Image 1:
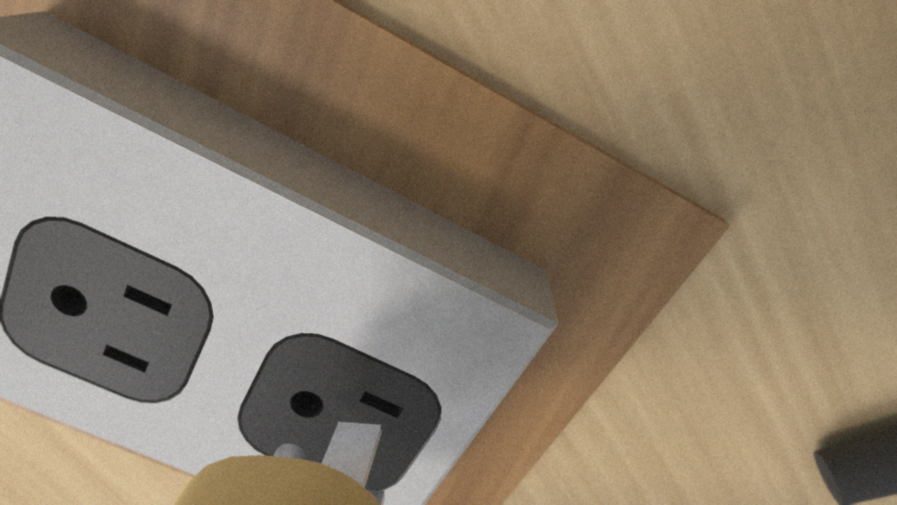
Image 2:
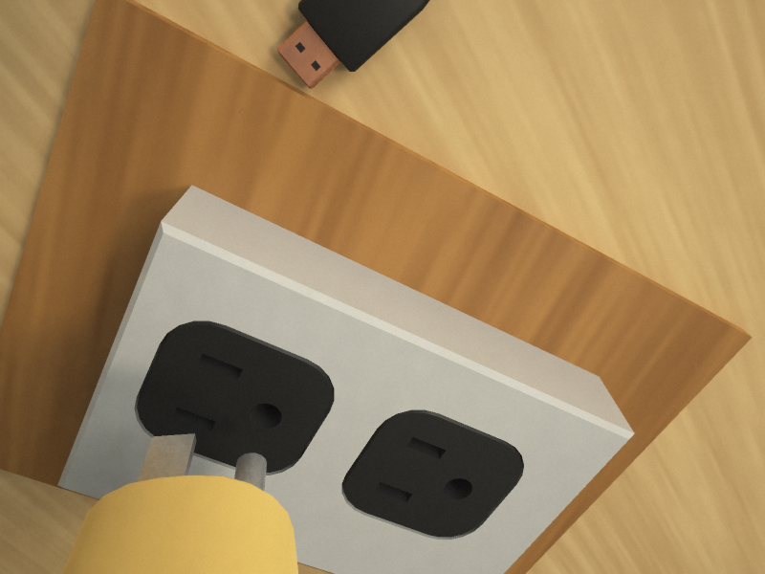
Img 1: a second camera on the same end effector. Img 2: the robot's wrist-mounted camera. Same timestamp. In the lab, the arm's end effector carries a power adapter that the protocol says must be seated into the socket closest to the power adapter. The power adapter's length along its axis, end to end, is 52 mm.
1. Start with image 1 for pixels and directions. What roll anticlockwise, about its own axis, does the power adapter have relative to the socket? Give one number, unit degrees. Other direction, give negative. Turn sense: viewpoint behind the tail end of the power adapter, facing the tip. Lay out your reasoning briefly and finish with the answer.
Across its tip, its midline runs from [277, 452] to [383, 460]
Matched to the socket, that would run from [281, 432] to [377, 480]
So it's rolled about 28° anticlockwise
Final answer: 28
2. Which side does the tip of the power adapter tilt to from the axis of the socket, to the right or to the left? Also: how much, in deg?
Right, 4°
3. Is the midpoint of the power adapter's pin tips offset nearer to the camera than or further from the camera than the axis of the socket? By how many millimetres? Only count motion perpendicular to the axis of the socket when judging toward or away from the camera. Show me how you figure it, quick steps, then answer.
Image 1: tip at [329, 456], socket at [338, 418]
Image 2: tip at [214, 464], socket at [234, 404]
Let g be the gap along the axis, d the offset away from image 1's camera, and s the offset to the right in image 1
s ≈ 0.4 mm
In image 1 it looks 5.7 mm out along the axis: 0.67 g + 0.74 d = 5.7
In image 2 it looks 9.8 mm out along the axis: 0.65 g - 0.76 d + 0.03 s = 9.8
Solving: g = 11.7 mm, d = -2.9 mm
Final answer: Nearer, 2.9 mm
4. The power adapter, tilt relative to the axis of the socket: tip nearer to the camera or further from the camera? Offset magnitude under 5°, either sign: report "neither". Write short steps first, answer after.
If it were straight, the power adapter would be seen about 46° from end-on
It's seen about 45° from end-on
Its tail end leans 46 - 45 = 1° nearer to the camera, so its tip points further from the camera
Final answer: neither
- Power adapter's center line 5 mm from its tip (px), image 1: [320, 481]
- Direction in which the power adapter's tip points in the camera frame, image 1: [0.11, -0.41, 0.91]
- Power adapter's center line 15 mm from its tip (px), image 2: [198, 545]
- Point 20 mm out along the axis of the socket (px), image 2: [208, 492]
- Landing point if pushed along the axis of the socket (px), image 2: [229, 416]
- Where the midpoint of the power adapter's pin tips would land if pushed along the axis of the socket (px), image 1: [344, 406]
